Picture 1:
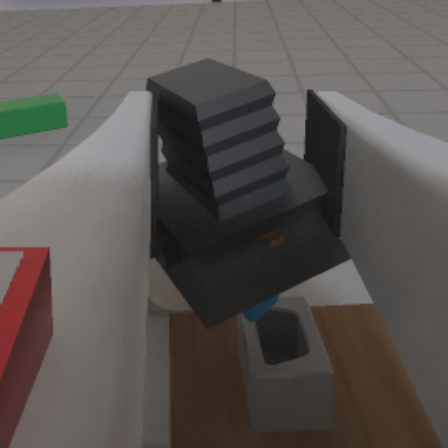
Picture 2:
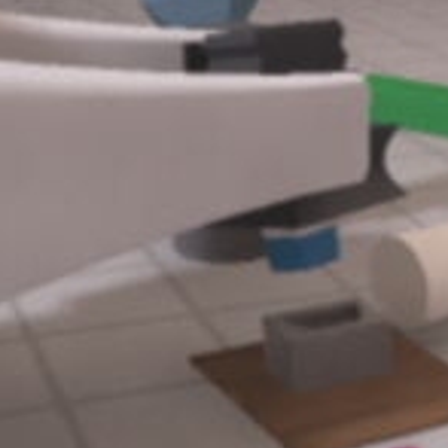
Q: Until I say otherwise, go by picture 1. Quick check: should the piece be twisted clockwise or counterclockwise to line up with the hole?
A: clockwise

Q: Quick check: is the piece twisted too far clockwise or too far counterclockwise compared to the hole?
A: counterclockwise

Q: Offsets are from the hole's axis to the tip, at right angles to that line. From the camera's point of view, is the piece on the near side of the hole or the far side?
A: The near side.

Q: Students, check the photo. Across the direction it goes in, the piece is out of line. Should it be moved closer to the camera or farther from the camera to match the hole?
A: Farther

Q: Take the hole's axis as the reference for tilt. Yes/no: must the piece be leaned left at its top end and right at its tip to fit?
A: no

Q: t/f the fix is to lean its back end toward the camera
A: false

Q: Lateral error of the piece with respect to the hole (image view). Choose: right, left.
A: Left
